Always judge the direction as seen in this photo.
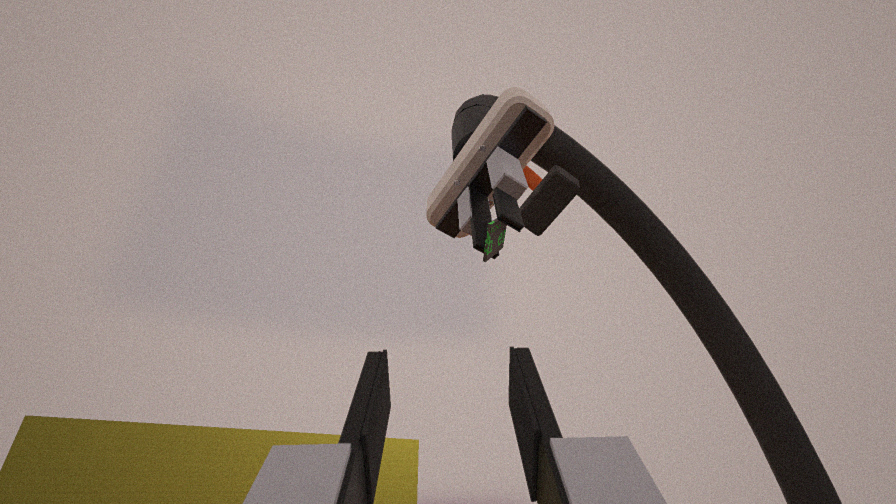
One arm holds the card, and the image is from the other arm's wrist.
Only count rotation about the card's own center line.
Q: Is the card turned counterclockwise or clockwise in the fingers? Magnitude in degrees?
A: 30 degrees counterclockwise
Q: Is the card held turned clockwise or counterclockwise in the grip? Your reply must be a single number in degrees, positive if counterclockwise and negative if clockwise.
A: 30
